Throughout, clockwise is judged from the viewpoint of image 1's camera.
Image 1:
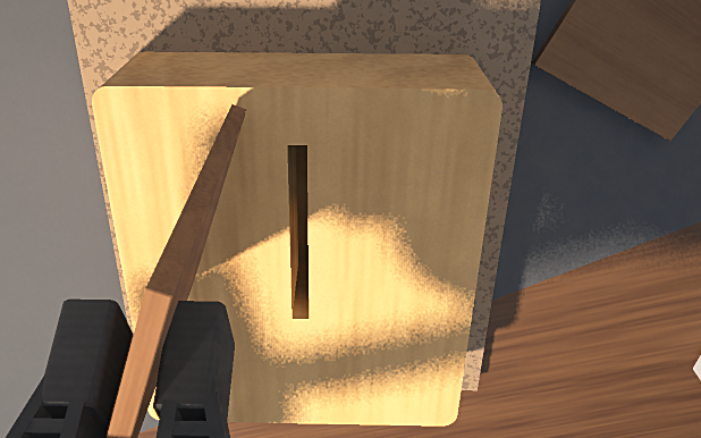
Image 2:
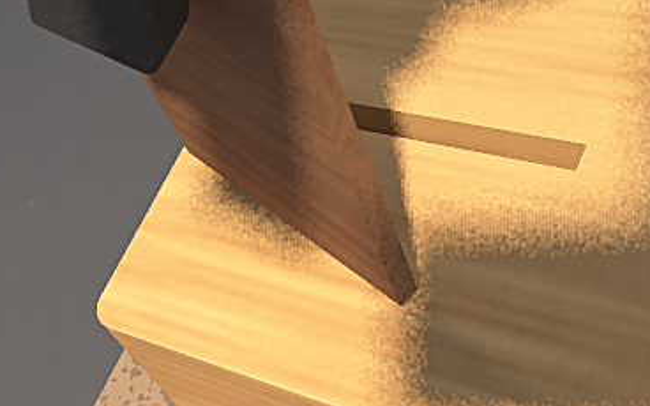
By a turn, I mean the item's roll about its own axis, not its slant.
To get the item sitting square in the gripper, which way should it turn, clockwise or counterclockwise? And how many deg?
20° counterclockwise
